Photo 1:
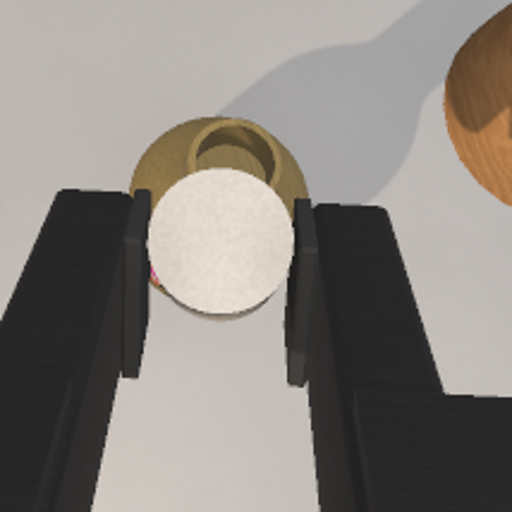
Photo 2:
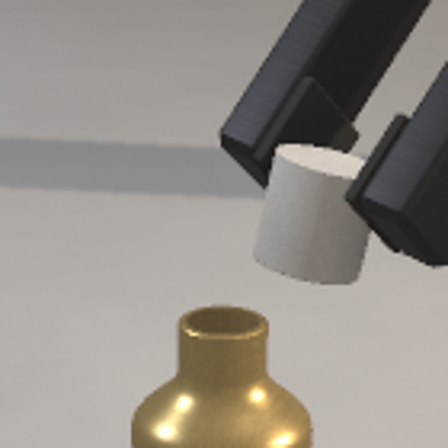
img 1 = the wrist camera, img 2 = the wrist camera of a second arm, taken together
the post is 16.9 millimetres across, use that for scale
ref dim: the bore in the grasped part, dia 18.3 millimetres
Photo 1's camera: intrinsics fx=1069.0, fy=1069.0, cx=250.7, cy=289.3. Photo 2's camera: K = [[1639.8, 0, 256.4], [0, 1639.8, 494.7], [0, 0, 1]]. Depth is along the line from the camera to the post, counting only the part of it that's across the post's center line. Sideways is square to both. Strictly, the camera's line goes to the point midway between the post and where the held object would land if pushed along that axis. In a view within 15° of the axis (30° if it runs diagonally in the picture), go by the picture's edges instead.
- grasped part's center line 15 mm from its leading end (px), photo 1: (220, 245)
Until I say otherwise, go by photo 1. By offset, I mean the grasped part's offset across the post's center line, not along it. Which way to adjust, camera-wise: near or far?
Far.
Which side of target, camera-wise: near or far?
Near.
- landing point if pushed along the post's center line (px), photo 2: (304, 300)
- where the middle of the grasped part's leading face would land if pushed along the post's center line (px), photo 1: (214, 268)
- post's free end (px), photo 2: (223, 321)
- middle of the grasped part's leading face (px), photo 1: (220, 256)
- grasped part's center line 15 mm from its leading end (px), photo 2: (324, 190)
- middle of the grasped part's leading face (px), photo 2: (305, 266)
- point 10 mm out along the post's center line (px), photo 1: (244, 140)
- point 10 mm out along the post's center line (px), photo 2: (223, 270)
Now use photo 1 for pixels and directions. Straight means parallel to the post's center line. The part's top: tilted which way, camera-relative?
Toward the camera.
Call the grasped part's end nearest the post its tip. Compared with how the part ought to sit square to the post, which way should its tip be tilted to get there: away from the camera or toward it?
Toward it
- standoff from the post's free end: 7 mm
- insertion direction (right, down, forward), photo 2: [-0.02, 0.89, 0.46]
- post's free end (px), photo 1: (235, 162)
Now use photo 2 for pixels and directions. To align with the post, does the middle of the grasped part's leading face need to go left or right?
left
